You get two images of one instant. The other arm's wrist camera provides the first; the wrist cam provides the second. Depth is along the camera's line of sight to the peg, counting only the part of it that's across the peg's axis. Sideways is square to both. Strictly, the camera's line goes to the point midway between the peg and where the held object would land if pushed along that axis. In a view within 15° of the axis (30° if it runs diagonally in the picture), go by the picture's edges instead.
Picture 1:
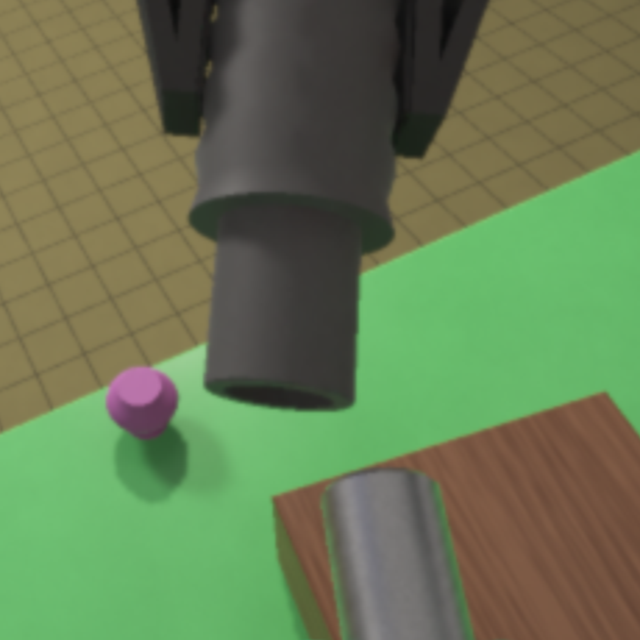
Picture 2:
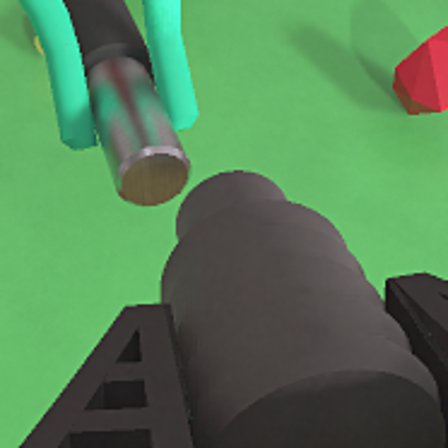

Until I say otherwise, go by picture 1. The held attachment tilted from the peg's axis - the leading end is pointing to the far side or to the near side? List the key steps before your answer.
Leading end at [277, 397]
50 mm back along its center line: [302, 30]
If it were straight, that would be at [235, 88]
The difference has a component of 61.0 px to the near side
At about 4.76 px/mm, that's 61.0 / 4.76 = 12.8 mm
Its tail end leans asin(12.8 / 50) = 15° that way, so its leading end points to the far side
Final answer: far side

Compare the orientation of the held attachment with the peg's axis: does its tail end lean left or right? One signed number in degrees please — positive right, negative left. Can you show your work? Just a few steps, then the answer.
Leading end at [277, 397]
50 mm back along its center line: [302, 30]
If it were straight, that would be at [235, 88]
The difference has a component of 75.5 px right
At about 7.06 px/mm, that's 75.5 / 7.06 = 10.7 mm
Its tail end leans asin(10.7 / 50) = 12° that way, so its leading end points left
Final answer: 12

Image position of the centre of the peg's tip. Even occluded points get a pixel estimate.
[378, 487]

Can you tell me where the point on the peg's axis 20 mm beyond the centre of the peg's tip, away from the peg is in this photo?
[347, 328]

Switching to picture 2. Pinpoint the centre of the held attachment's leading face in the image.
[233, 222]

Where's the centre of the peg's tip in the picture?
[154, 180]

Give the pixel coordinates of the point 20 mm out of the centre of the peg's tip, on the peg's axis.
[188, 261]

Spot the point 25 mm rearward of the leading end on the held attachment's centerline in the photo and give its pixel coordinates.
[262, 299]

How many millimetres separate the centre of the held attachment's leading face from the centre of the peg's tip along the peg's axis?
11.8 mm

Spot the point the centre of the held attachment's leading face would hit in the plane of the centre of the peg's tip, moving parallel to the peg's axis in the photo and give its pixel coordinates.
[210, 177]

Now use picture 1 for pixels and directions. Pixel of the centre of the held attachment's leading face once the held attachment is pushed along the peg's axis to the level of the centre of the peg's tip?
[291, 494]
